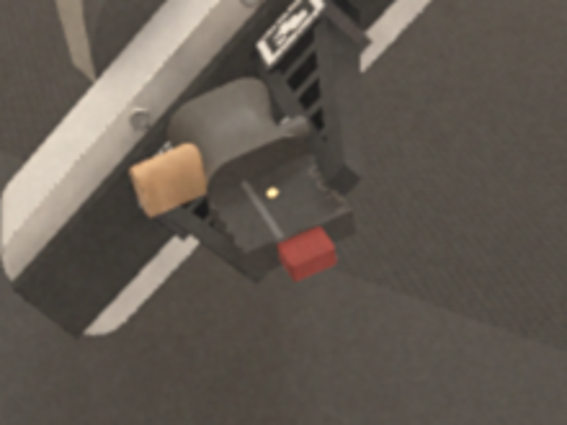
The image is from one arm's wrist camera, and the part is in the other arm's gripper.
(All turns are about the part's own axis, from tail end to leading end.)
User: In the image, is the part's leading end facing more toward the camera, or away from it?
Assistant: toward

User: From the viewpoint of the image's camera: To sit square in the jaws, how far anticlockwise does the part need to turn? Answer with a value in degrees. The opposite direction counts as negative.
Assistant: 30.5

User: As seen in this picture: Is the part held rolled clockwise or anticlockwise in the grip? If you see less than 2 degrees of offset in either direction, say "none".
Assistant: clockwise

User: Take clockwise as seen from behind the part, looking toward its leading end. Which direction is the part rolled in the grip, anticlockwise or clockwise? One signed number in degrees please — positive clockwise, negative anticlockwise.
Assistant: -30.5

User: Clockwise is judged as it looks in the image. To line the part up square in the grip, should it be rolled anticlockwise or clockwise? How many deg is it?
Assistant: anticlockwise, 30.5 degrees
